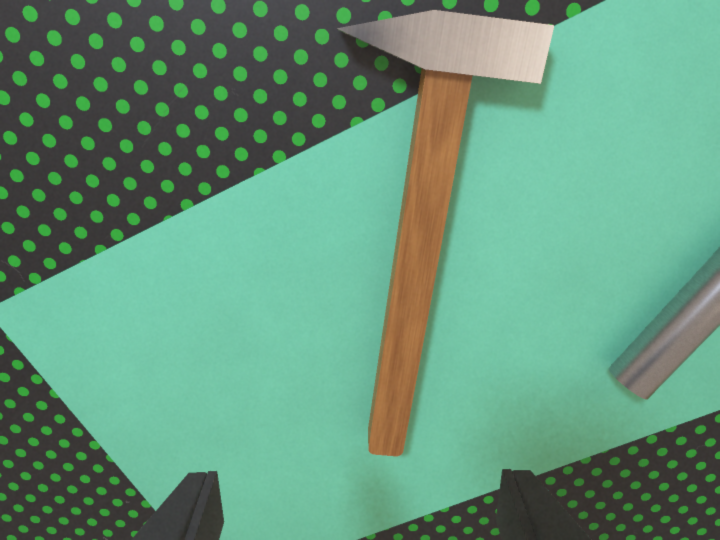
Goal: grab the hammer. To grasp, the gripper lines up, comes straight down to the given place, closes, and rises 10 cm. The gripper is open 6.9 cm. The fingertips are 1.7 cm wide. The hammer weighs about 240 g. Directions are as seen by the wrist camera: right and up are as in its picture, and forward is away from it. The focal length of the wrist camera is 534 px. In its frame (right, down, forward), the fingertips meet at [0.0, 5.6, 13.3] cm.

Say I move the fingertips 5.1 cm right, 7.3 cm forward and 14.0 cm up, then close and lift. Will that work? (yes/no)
no

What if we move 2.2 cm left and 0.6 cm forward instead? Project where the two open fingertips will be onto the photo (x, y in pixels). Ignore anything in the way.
[142, 487] and [407, 486]

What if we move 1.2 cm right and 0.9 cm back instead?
[260, 513] and [558, 511]

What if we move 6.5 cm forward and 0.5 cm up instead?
[267, 407] and [452, 406]

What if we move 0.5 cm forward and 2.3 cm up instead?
[226, 400] and [493, 398]
